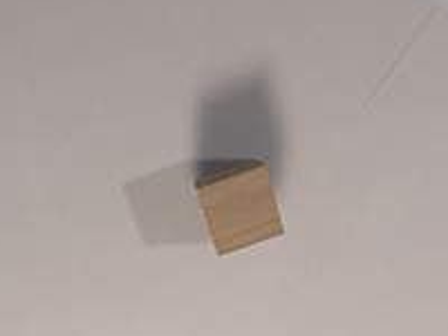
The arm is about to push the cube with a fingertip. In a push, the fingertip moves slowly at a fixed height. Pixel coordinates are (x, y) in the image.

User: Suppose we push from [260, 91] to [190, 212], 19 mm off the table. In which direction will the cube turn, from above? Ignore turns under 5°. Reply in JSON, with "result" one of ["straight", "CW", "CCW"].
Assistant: {"result": "CCW"}

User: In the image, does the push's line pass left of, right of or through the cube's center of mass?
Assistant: Left of it

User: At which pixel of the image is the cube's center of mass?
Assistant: [237, 206]

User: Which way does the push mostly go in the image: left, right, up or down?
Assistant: down
